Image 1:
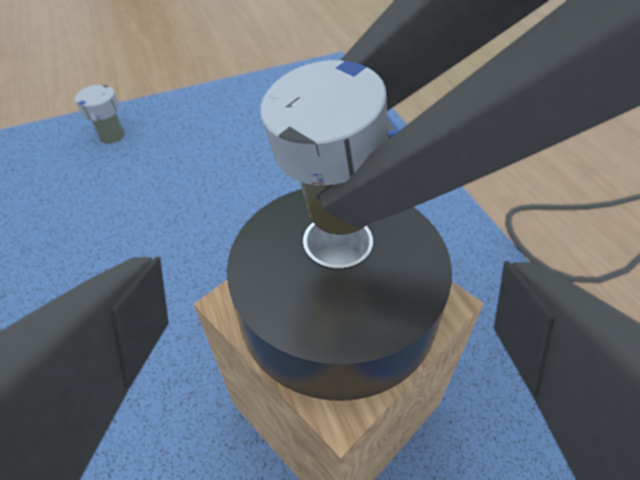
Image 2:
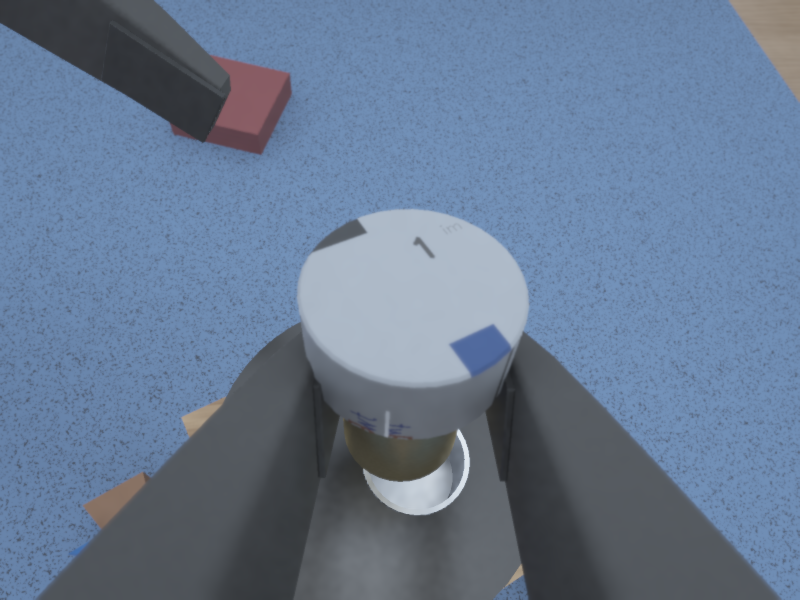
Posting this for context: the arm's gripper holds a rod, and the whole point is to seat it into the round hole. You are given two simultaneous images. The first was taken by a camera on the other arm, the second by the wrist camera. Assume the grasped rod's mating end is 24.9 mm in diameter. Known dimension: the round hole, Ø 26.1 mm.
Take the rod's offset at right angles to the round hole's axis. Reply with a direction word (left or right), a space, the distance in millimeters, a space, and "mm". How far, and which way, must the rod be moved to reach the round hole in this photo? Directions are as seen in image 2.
right 6.5 mm
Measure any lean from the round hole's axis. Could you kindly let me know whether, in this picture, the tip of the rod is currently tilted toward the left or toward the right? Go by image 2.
The tip is tilted toward the right.
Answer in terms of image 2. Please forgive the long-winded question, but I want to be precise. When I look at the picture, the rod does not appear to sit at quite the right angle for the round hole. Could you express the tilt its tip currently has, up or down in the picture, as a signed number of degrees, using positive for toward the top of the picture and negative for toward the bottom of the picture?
-9°
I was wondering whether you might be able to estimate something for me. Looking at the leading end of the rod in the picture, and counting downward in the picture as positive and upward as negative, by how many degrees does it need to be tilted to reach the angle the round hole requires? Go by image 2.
-9°
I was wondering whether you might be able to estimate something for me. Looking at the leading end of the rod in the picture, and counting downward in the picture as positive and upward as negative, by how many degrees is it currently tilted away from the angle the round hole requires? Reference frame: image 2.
+9°
